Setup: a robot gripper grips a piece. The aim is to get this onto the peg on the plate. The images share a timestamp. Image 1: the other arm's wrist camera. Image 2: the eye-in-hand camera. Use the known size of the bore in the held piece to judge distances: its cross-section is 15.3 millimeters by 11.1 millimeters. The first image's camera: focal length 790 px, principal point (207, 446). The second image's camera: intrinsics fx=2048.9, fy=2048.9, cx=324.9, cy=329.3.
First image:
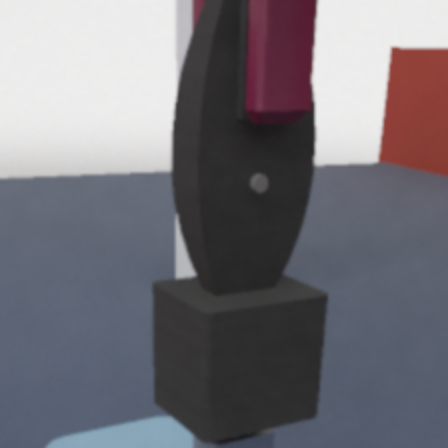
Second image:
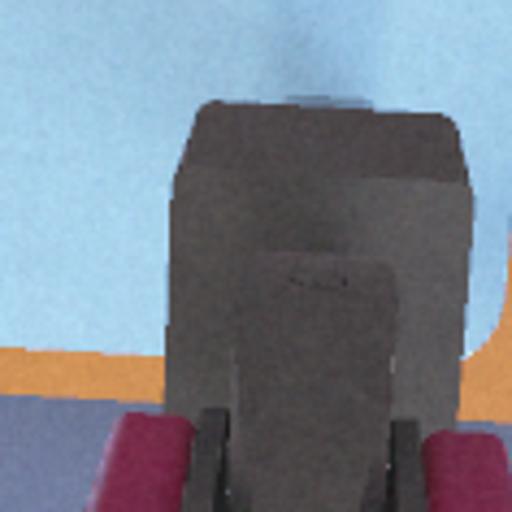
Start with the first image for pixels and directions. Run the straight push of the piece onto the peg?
Yes. It's lined up and straight, so slide it straight on.

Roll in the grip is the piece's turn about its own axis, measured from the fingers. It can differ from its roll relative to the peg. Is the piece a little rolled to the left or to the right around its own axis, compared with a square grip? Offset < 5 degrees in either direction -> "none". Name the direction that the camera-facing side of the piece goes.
none

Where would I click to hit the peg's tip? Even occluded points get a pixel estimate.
(233, 428)

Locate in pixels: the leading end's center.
(234, 409)

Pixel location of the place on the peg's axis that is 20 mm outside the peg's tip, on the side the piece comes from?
(237, 334)

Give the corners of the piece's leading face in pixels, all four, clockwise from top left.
(151, 401), (260, 379), (320, 417), (203, 445)

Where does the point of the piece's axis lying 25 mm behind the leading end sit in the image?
(238, 287)

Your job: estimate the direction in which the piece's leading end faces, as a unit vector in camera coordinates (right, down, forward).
[-0.02, 0.89, 0.45]

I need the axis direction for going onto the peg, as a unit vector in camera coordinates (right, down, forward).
[-0.02, 0.89, 0.45]

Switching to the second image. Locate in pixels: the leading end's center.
(319, 257)

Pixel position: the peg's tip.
(320, 244)

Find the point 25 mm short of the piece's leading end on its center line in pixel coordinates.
(314, 348)

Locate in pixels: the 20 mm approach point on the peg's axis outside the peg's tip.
(316, 311)

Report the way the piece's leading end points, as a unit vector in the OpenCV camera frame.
[0.01, -0.30, 0.95]

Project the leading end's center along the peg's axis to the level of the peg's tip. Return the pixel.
(320, 244)

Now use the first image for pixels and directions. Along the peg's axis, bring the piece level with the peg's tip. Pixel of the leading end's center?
(233, 428)
